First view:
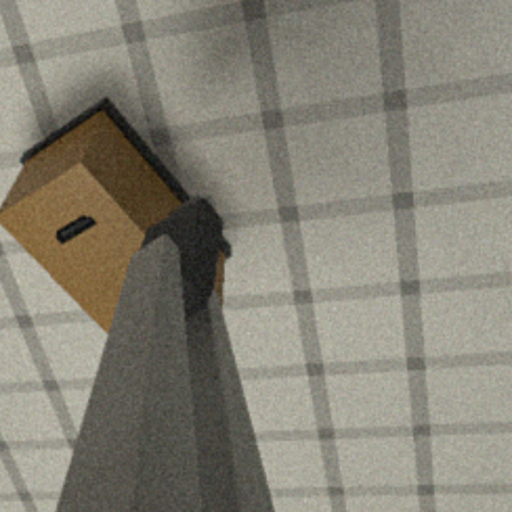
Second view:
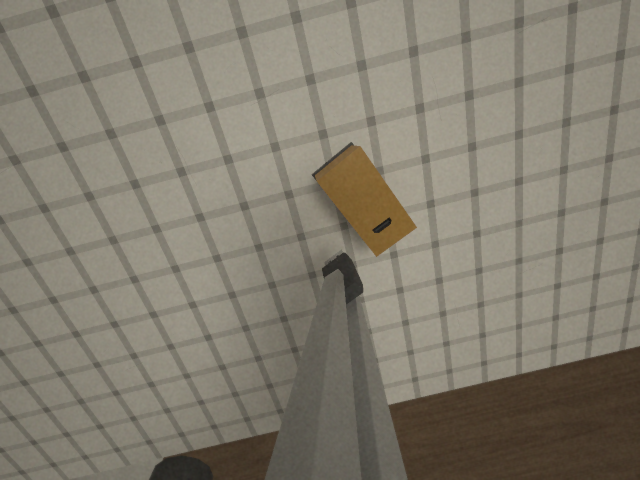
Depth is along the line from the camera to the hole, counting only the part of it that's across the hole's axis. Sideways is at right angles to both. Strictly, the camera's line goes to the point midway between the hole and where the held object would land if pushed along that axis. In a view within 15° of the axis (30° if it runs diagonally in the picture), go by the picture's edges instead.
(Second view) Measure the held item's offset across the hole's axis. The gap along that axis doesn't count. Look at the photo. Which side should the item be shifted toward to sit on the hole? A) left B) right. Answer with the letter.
B
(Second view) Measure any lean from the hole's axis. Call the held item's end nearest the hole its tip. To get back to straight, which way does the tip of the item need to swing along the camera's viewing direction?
Away from the camera
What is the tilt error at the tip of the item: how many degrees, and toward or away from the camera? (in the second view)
5.1° toward the camera
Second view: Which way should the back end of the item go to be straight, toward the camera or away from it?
Toward the camera, by 5.1°.
